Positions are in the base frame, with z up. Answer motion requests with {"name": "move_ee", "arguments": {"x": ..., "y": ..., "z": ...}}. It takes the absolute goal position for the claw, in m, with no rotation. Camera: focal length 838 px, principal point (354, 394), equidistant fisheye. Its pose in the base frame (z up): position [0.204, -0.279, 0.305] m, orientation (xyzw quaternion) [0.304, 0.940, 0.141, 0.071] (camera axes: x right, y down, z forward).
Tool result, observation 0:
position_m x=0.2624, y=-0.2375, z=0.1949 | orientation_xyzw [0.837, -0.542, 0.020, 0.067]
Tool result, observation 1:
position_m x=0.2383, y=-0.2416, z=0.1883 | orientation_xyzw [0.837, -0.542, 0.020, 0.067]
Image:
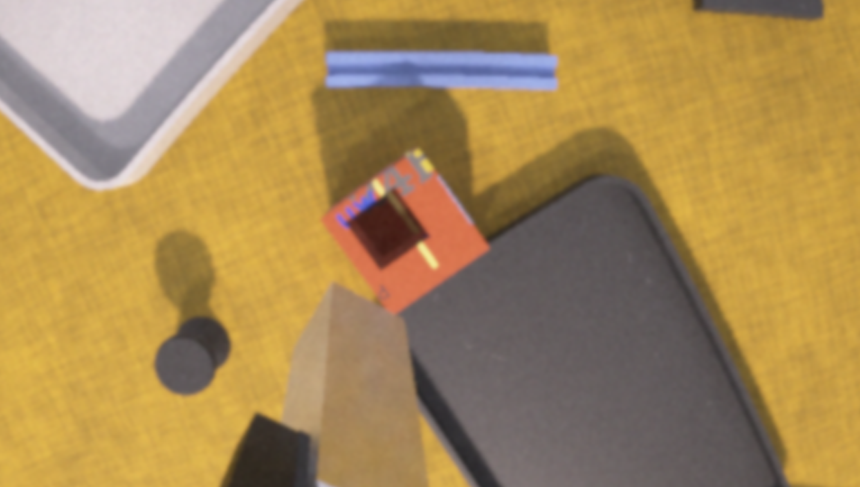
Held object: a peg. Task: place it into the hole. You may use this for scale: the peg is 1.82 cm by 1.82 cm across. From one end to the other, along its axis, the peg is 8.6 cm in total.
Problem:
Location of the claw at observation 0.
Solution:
x=0.2624, y=-0.2375, z=0.1949
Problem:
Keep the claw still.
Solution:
{"name": "move_ee", "arguments": {"x": 0.2383, "y": -0.2416, "z": 0.1883}}
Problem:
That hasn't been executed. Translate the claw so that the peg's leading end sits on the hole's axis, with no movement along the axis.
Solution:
{"name": "move_ee", "arguments": {"x": 0.2239, "y": -0.2479, "z": 0.1883}}
